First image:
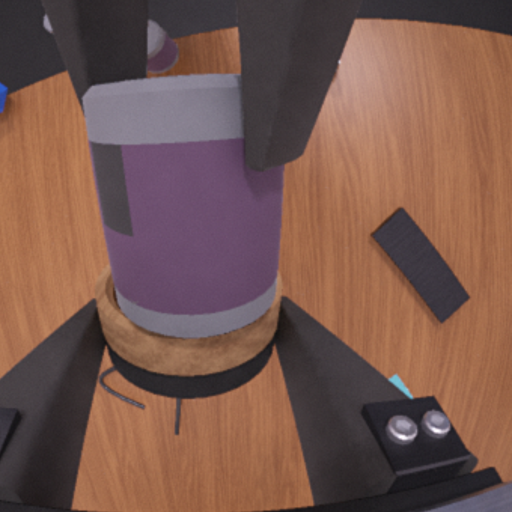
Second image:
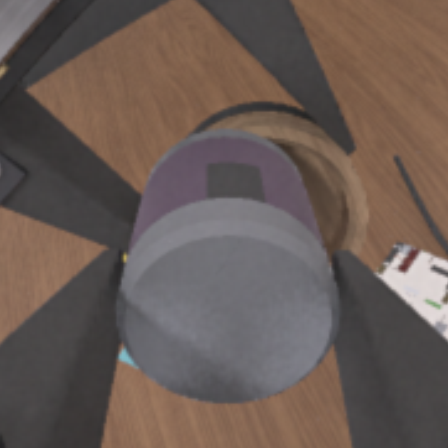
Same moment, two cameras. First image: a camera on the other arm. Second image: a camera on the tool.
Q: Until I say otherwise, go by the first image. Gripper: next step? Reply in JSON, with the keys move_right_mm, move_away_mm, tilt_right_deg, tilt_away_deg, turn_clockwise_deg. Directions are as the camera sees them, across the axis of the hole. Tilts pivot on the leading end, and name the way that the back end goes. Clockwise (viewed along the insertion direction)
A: {"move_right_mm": -2.3, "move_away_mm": 13.6, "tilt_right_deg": 2, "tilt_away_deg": 0, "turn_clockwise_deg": 0}
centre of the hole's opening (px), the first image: (188, 276)
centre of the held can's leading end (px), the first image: (196, 291)
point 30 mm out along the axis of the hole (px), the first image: (184, 180)
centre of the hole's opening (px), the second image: (265, 225)
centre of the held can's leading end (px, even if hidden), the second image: (224, 203)
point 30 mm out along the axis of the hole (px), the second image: (271, 286)
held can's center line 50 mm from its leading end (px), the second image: (228, 315)
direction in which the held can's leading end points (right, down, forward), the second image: [-0.04, -0.53, 0.85]
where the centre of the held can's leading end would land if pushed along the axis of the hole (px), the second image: (224, 197)
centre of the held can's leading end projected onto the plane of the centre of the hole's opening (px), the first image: (196, 303)
